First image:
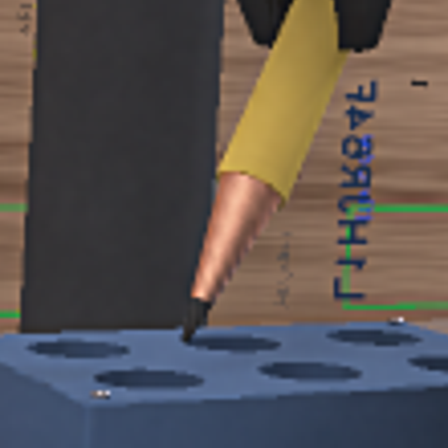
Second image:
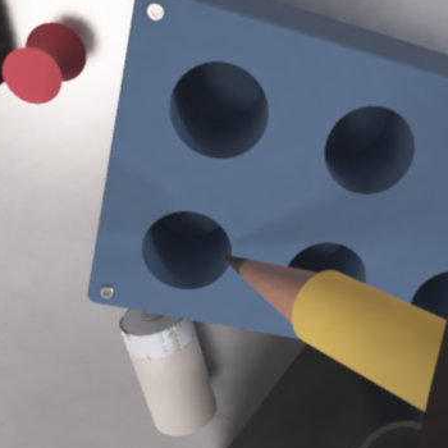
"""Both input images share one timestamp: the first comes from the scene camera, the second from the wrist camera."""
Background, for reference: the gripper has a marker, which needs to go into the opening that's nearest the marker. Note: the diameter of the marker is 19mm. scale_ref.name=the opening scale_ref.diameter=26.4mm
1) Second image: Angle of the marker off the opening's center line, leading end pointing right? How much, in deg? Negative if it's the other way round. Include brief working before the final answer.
Leading end at (227, 258)
50 mm back along its center line: (342, 317)
If it were straight, that would be at (228, 363)
The difference has a component of 113.5 px right
At about 4.28 px/mm, that's 113.5 / 4.28 = 26.5 mm
Its tail end leans asin(26.5 / 50) = 32° that way, so its leading end points left
Answer: -32

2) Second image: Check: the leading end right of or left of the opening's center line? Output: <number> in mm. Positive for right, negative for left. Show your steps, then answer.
Leading end at (227, 258), opening at (187, 251)
Gap along the axis ≈ 7.8 mm
Pushed straight in, it lands at (226, 245)
Its miss has a component of 39.4 px right
Scale that way ≈ 3.4 px/mm
Offset = 39.4 / 3.4 = 11.6 mm
Answer: 11.6

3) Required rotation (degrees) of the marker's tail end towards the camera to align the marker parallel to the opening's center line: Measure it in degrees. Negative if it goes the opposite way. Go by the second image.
-11

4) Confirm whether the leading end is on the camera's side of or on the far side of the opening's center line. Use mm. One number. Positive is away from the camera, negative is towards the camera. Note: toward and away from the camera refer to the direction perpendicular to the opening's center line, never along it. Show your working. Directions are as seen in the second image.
The second image: leading end at (227, 258), opening at (187, 251)
The first image: leading end at (184, 341), opening at (149, 379)
Let g be the gap along the axis, d the offset away from the second image's camera, and s the offset to the right in the second image
s ≈ 11.6 mm
In the second image it looks 0.7 mm out along the axis: 0.47 g + 0.88 d - 0.05 s = 0.7
In the first image it looks 9.2 mm out along the axis: 0.98 g - 0.14 d + 0.1 s = 9.2
Solving: g = 7.8 mm, d = -2.7 mm
Answer: -2.7
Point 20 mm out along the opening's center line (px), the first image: (153, 294)
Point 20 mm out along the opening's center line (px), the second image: (184, 285)
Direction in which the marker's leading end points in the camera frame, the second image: [-0.66, -0.31, 0.69]
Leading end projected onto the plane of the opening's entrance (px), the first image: (182, 373)

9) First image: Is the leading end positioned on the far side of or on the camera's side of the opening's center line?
Far side

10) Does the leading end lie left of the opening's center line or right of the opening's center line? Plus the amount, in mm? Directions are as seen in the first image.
Right, 7.9 mm

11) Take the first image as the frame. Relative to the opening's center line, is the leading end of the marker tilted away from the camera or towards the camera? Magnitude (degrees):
Towards, 28°
